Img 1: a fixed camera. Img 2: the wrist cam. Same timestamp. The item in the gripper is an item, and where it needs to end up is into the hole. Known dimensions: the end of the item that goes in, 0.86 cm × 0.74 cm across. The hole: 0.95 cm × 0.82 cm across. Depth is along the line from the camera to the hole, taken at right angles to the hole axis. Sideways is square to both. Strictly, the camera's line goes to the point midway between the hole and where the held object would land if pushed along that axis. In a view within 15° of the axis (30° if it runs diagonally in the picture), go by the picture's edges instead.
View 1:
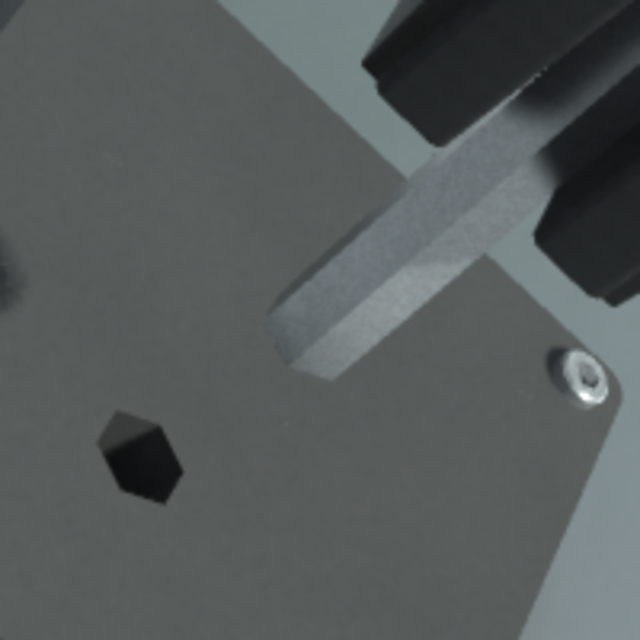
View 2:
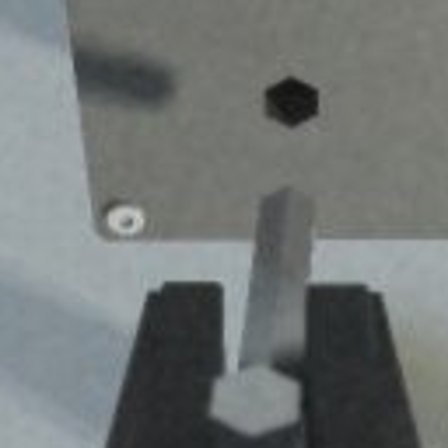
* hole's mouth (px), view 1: (140, 457)
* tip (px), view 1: (302, 339)
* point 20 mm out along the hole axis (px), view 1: (284, 353)
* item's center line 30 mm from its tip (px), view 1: (537, 135)
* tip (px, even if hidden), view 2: (288, 209)
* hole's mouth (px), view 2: (291, 102)
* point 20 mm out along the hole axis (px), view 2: (293, 176)
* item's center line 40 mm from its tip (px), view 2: (266, 426)
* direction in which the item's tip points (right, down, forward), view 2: [0.09, -0.57, 0.82]
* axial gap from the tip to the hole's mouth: 24.6 mm
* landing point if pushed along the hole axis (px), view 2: (286, 116)
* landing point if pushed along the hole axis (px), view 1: (124, 468)
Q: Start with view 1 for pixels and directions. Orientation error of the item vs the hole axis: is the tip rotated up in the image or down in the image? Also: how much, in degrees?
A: down, 4 deg
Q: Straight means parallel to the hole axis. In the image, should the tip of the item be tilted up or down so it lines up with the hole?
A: up
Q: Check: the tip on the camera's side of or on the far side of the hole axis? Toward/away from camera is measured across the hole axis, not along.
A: camera's side
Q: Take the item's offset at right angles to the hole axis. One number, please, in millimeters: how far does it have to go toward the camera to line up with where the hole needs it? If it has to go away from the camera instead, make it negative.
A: -2.5 mm
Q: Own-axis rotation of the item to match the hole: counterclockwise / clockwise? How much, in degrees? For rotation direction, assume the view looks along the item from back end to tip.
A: counterclockwise, 1 deg
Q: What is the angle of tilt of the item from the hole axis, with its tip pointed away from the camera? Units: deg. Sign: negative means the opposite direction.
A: +1
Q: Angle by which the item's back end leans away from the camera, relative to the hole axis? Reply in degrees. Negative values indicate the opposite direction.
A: -1
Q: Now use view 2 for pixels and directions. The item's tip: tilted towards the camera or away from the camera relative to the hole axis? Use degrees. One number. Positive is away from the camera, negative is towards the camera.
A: 0
